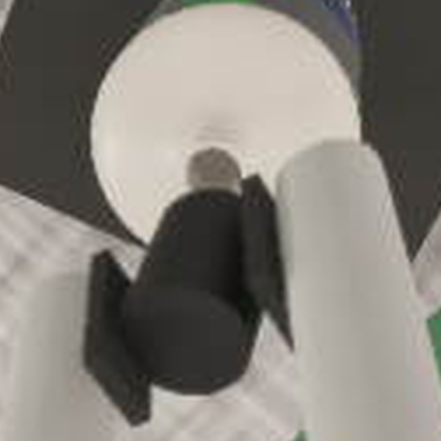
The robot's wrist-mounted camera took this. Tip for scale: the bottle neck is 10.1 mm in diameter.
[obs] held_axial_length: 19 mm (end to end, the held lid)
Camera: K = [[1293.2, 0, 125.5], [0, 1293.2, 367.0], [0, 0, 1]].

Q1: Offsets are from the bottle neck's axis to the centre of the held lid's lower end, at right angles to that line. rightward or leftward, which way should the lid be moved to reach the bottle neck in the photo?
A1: leftward
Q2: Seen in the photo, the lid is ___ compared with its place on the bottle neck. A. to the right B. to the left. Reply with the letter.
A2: A
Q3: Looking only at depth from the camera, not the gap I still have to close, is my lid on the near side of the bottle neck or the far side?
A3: It's on the near side.
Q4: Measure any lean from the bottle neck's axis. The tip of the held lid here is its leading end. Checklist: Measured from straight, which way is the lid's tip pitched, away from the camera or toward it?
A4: The tip is pitched 16° toward the camera.
